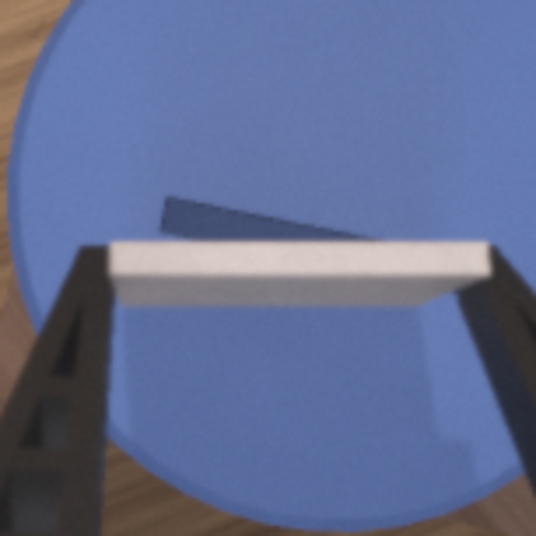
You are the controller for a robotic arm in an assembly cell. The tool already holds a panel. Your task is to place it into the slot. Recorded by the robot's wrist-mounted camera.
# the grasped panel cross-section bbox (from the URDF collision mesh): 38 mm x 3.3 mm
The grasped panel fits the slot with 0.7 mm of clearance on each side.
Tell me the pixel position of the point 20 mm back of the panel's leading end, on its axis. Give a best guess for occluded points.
[282, 277]
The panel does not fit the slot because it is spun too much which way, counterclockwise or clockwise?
counterclockwise
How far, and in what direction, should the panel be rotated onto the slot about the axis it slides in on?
12 degrees clockwise
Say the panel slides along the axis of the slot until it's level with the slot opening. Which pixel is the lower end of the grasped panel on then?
[268, 293]
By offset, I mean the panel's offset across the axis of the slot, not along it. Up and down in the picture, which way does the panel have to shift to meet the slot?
Up
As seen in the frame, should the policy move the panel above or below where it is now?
Above
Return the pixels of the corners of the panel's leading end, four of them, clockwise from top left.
[121, 280], [415, 280], [416, 306], [121, 306]
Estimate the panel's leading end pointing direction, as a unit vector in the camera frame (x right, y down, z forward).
[0.00, 0.32, 0.95]
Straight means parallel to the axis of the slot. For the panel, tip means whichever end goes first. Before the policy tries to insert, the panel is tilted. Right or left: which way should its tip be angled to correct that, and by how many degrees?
Right, 2 degrees
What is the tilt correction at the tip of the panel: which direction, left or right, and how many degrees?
Right, 2°
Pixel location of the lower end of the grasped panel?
[268, 293]
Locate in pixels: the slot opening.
[310, 244]
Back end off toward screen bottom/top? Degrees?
Toward screen top, 8°
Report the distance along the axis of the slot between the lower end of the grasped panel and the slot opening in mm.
Hard to tell when looking along the axis: about 0 to 4 mm. A look from the side would settle it.
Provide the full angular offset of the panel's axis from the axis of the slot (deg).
8
